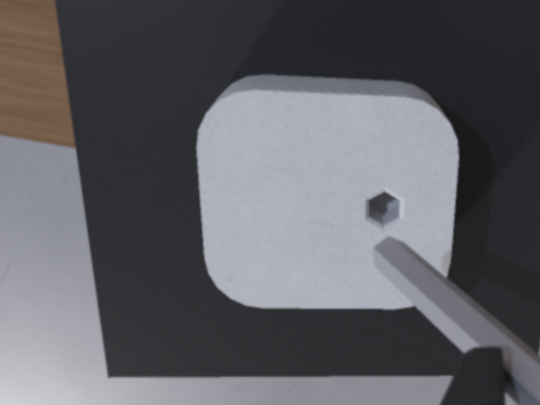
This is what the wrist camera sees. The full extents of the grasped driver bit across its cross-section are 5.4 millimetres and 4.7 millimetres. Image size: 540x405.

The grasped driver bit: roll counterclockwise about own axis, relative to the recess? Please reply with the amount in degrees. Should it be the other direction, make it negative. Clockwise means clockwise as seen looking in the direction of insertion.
+4
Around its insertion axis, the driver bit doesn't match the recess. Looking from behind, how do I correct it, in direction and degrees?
Clockwise by 4°
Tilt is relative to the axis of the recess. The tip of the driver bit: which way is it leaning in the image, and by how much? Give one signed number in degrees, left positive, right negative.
20°
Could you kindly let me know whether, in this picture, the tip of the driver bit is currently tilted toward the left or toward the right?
The tip is tilted toward the left.
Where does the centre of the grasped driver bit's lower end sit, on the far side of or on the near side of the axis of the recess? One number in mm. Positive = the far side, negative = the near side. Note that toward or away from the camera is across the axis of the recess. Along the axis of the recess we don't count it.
-0.4
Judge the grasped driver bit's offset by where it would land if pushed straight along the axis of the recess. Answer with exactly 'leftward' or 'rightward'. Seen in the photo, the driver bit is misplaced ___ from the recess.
leftward
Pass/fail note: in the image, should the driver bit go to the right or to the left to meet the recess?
To the right
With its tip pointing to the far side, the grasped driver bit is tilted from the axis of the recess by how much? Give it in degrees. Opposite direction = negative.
-6
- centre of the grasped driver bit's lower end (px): (387, 252)
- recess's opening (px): (384, 209)
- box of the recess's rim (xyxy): [368, 193, 400, 225]
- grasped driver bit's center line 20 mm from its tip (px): (455, 313)
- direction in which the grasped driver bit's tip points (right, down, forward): [-0.46, -0.43, 0.78]
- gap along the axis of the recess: 20.4 mm
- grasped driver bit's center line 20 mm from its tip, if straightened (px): (398, 314)
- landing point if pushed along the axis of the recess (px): (380, 207)
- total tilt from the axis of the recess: 20°
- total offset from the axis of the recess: 0.8 mm
